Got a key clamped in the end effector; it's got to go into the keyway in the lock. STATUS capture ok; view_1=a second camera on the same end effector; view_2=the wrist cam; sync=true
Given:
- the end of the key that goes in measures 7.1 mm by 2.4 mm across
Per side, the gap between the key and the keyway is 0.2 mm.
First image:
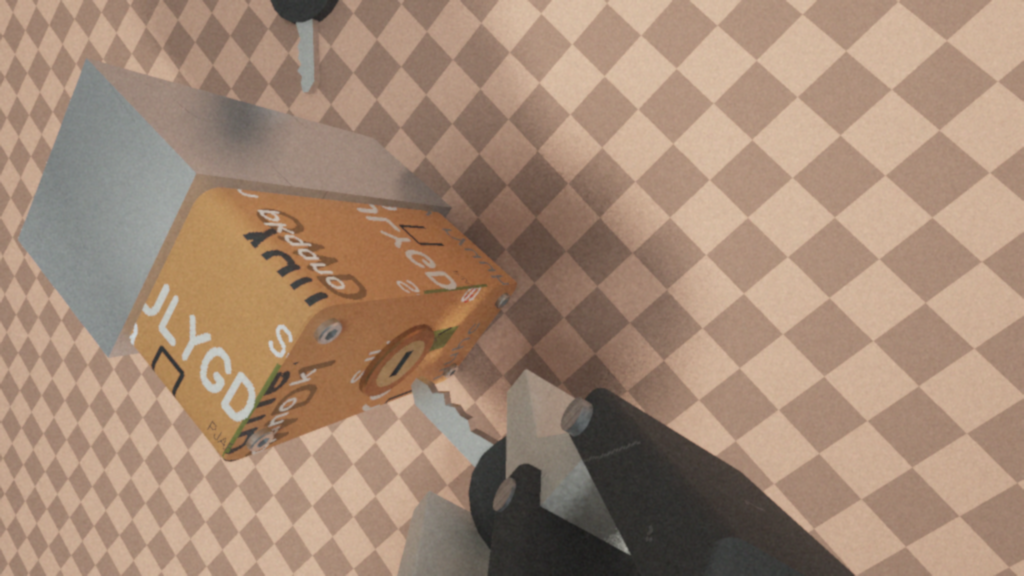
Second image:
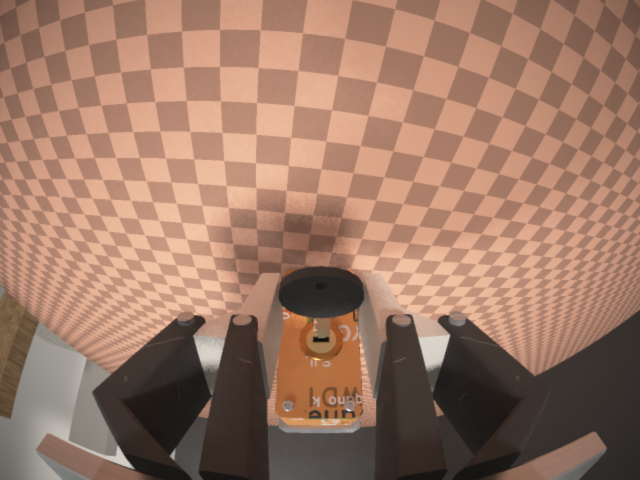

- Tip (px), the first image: (416, 380)
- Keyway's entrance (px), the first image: (401, 363)
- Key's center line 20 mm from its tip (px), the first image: (483, 449)
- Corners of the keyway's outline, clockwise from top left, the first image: (406, 351), (413, 349), (396, 375), (388, 377)
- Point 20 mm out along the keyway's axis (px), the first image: (466, 430)
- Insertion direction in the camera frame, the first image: [-0.71, -0.64, 0.28]
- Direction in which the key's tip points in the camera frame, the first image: [-0.71, -0.64, 0.28]
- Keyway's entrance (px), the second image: (321, 339)
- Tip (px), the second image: (321, 335)
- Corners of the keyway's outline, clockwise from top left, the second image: (312, 336), (329, 336), (329, 342), (312, 342)
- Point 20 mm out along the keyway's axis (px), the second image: (321, 320)
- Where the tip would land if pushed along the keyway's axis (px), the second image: (321, 339)
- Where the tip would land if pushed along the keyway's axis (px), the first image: (400, 363)
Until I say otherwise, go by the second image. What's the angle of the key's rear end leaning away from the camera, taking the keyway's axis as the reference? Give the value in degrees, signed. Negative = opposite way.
0
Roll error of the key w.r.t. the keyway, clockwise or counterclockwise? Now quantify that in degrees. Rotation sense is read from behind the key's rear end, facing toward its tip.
0°
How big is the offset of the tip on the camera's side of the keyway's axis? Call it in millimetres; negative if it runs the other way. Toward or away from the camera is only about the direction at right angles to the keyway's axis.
+0.1
